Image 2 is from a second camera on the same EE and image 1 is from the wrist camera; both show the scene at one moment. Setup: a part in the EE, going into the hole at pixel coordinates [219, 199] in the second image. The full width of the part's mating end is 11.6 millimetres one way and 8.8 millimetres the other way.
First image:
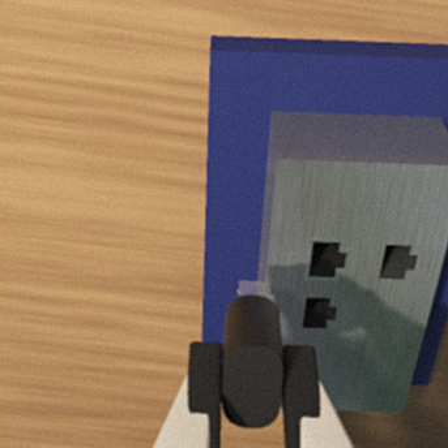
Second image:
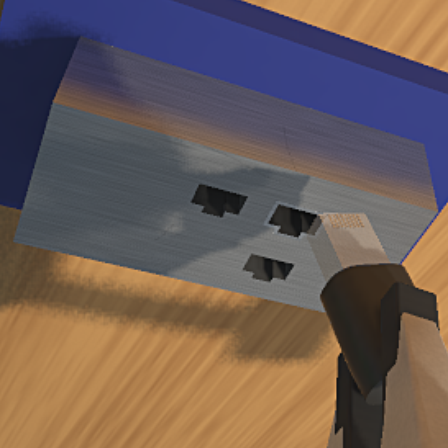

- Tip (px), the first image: (251, 303)
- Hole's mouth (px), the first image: (316, 313)
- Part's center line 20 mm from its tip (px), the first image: (251, 343)
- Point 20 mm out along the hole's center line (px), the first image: (324, 370)
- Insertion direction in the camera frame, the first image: [0.02, -0.50, 0.86]
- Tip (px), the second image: (335, 223)
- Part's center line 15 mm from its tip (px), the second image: (362, 281)
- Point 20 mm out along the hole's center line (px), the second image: (211, 267)
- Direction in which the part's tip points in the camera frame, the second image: [-0.37, -0.64, 0.67]
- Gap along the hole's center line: 17.7 mm
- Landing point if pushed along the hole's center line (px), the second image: (331, 165)
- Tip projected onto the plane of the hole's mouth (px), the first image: (249, 255)
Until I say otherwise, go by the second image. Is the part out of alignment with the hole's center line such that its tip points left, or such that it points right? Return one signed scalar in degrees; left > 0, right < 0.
19
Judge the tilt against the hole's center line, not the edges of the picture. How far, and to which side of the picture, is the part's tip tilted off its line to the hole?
19° to the left
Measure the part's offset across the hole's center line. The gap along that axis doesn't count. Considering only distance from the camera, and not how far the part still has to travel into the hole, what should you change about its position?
Move it farther from the camera
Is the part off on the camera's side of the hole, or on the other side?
the camera's side
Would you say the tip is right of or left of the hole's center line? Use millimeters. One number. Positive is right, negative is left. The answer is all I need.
25.8
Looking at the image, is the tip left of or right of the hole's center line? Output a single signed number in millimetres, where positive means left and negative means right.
-25.8
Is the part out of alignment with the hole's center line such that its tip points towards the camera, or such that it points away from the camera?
Towards
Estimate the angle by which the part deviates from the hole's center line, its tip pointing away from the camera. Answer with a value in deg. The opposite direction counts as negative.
-5
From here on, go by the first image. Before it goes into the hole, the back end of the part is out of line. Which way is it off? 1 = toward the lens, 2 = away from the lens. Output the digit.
1
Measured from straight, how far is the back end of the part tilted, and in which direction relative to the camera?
19°, toward the camera
